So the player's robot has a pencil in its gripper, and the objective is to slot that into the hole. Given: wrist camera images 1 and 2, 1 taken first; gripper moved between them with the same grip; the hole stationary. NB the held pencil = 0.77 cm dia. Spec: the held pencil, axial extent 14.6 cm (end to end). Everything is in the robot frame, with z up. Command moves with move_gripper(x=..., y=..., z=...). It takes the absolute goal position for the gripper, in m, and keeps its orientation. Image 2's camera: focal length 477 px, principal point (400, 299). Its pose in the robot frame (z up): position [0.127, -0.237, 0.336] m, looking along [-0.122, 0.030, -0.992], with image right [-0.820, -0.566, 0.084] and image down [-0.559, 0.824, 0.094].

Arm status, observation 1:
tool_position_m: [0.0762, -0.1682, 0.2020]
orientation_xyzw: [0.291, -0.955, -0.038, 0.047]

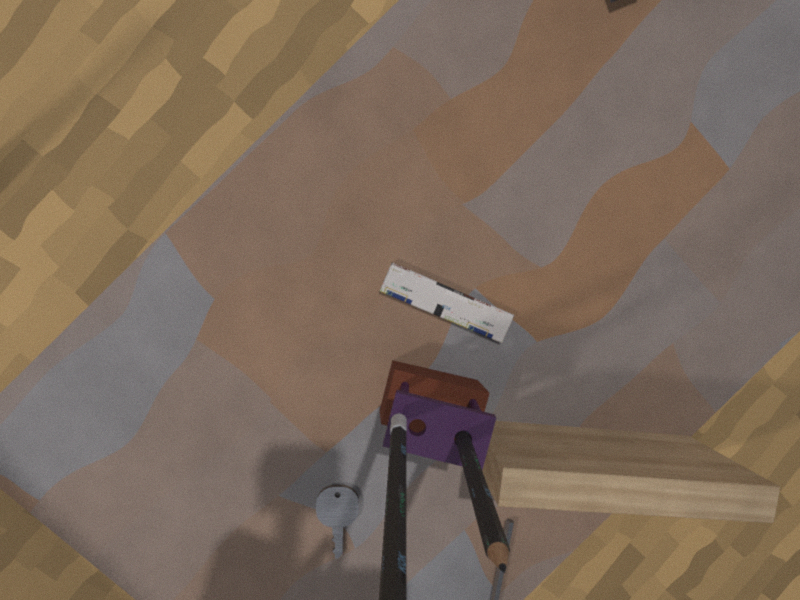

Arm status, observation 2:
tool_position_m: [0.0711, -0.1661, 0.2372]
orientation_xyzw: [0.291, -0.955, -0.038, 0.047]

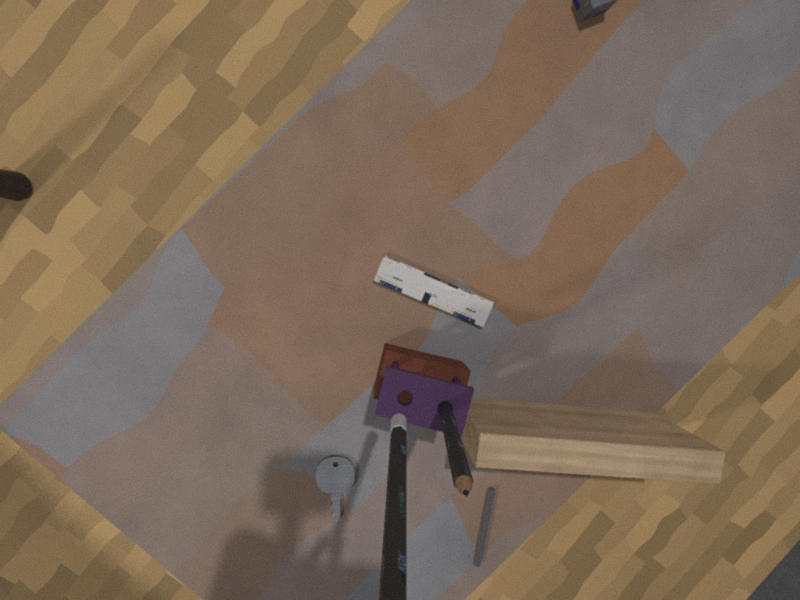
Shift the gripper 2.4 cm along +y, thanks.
move_gripper(x=0.0711, y=-0.1421, z=0.2372)
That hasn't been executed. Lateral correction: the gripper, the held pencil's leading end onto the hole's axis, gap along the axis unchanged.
move_gripper(x=0.0689, y=-0.1675, z=0.2375)
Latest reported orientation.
[0.291, -0.955, -0.038, 0.047]
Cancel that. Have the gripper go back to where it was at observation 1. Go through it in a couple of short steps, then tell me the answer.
Now at [0.0711, -0.1661, 0.2372]
Move by [0.0051, -0.0021, -0.0352]
x: 0.0711 + 0.0051 = 0.0762
y: -0.1661 - 0.0021 = -0.1682
z: 0.2372 - 0.0352 = 0.2020
So: move_gripper(x=0.0762, y=-0.1682, z=0.2020)
